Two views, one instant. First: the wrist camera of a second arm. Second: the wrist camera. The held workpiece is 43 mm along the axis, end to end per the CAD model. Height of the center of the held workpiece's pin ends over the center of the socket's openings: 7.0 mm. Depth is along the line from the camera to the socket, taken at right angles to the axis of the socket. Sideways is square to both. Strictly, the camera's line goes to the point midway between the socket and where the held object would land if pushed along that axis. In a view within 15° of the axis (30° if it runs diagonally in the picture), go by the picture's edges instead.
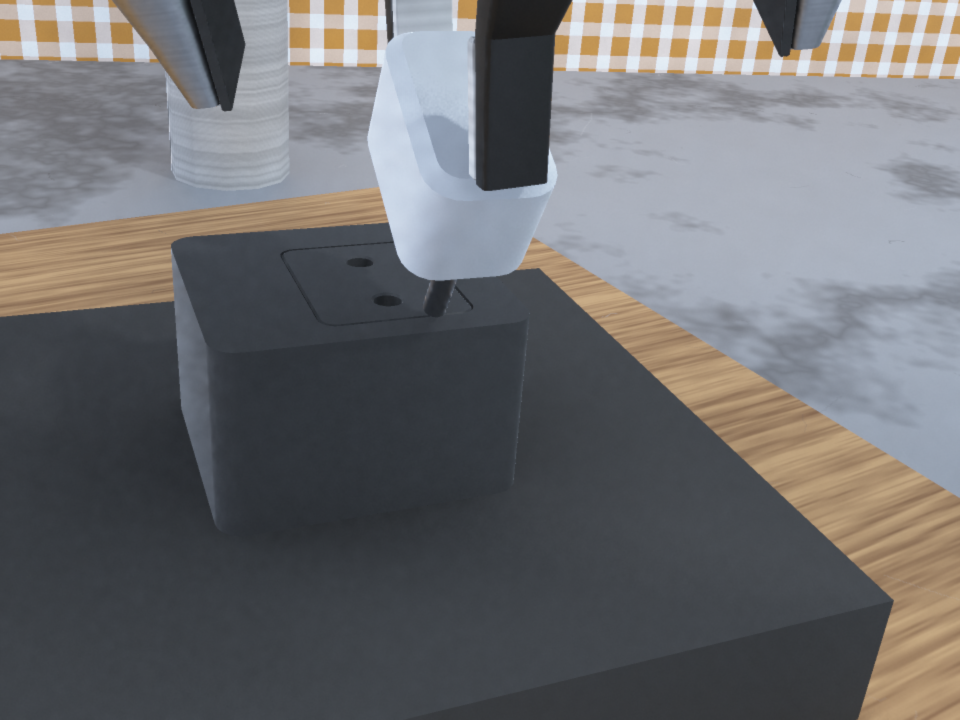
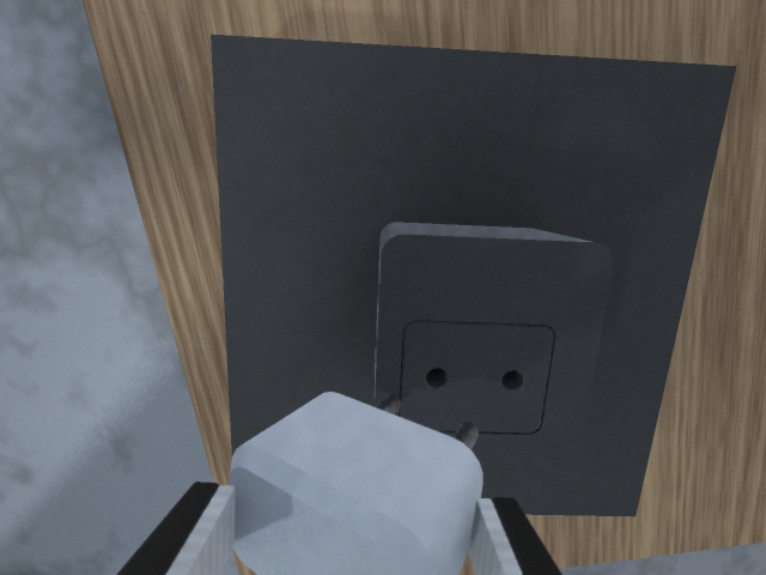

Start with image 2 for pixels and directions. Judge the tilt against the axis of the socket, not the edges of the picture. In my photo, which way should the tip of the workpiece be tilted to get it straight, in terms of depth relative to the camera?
Toward the camera

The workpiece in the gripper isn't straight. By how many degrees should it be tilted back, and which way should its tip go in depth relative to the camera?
14°, tip toward the camera

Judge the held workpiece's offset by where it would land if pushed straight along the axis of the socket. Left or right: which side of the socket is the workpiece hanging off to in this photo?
left

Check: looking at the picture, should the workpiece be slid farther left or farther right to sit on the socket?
Farther right

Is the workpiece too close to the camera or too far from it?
Too far

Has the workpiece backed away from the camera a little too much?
Yes
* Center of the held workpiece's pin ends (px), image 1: (422, 266)
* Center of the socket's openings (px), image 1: (373, 279)
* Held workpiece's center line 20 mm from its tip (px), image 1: (443, 196)
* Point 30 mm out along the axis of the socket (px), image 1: (376, 128)
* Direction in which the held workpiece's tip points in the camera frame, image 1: [-0.23, 0.53, 0.81]
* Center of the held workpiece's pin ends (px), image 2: (430, 415)
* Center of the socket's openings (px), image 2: (475, 379)
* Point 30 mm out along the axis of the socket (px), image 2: (518, 463)
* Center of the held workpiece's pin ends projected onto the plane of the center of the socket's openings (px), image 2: (426, 399)
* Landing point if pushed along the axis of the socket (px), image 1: (420, 301)
